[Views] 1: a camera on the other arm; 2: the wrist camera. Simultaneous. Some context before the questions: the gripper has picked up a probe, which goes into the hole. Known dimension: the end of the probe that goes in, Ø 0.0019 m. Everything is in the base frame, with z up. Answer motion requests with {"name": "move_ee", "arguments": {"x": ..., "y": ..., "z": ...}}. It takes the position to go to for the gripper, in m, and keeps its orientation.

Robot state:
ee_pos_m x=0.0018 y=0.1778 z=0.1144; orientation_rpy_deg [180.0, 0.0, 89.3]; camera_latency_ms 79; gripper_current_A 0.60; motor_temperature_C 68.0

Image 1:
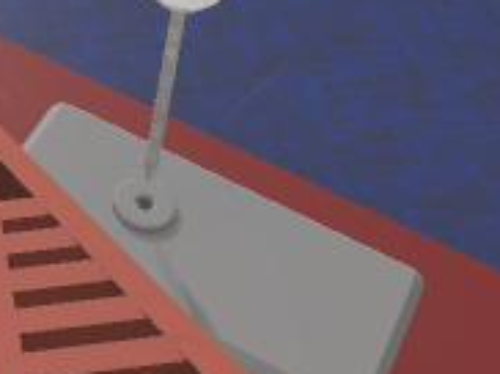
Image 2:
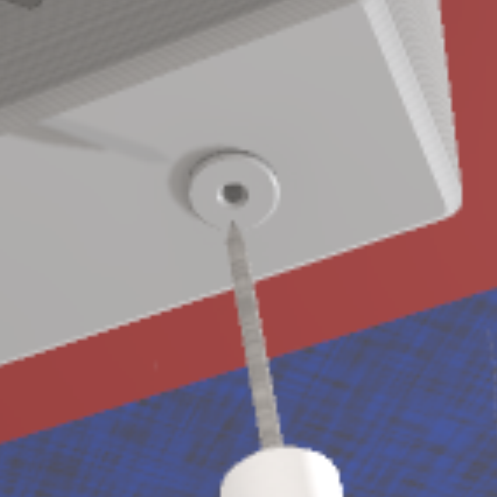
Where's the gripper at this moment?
x=0.0018 y=0.1778 z=0.1144

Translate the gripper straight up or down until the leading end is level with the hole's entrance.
{"name": "move_ee", "arguments": {"x": 0.0018, "y": 0.1778, "z": 0.1093}}
